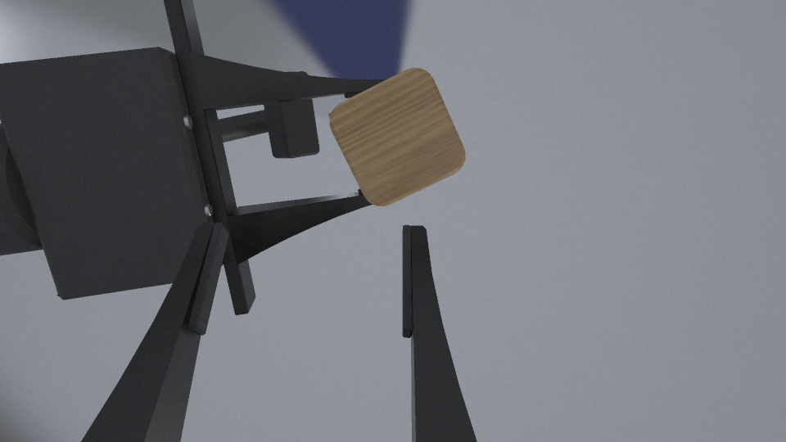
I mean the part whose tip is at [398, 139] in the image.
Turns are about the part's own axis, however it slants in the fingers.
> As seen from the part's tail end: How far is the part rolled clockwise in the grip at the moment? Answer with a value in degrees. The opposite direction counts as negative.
+19
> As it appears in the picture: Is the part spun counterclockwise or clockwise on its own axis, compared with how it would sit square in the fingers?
Counterclockwise
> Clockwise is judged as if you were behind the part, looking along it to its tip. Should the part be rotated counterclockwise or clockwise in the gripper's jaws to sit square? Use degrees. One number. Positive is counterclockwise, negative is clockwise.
+19
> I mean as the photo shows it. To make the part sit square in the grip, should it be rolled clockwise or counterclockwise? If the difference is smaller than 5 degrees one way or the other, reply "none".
Clockwise
